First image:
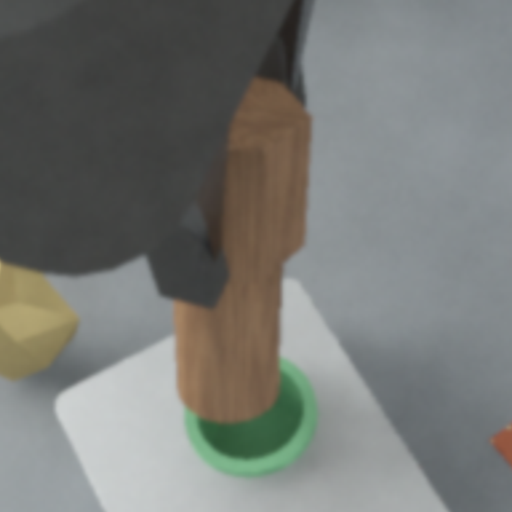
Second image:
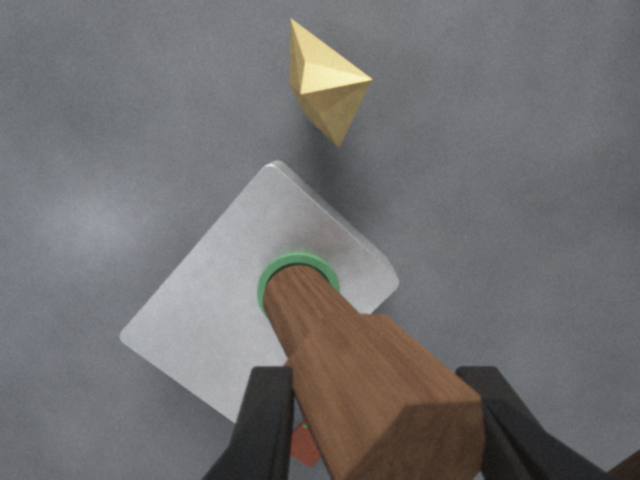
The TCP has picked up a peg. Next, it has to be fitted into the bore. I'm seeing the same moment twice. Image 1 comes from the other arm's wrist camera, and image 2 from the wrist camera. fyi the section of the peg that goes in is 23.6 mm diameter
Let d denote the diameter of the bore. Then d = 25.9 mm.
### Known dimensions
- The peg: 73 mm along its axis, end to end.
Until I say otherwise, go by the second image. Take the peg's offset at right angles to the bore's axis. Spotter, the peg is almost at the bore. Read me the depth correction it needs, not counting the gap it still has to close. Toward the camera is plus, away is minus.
-3.6 mm
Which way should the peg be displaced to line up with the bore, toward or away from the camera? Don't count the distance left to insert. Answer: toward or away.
away
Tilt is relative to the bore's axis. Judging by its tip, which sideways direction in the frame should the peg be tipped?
Right
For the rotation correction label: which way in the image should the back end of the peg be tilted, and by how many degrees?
Left, 21°
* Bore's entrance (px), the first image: (249, 410)
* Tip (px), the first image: (227, 386)
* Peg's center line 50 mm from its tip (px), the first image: (228, 204)
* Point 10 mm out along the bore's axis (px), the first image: (243, 390)
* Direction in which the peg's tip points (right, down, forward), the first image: [-0.11, 0.75, 0.65]
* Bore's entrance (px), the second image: (298, 294)
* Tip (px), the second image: (295, 297)
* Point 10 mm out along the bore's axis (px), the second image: (296, 306)
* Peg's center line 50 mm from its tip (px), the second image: (361, 387)
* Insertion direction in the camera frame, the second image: [0.00, -0.27, 0.96]
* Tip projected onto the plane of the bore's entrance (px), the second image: (297, 285)
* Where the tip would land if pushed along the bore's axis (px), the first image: (234, 407)
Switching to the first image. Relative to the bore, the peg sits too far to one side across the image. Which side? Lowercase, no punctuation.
left
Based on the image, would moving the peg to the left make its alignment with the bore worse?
Yes
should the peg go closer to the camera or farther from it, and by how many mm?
closer to the camera, 1.9 mm
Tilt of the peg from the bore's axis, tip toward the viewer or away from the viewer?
Toward
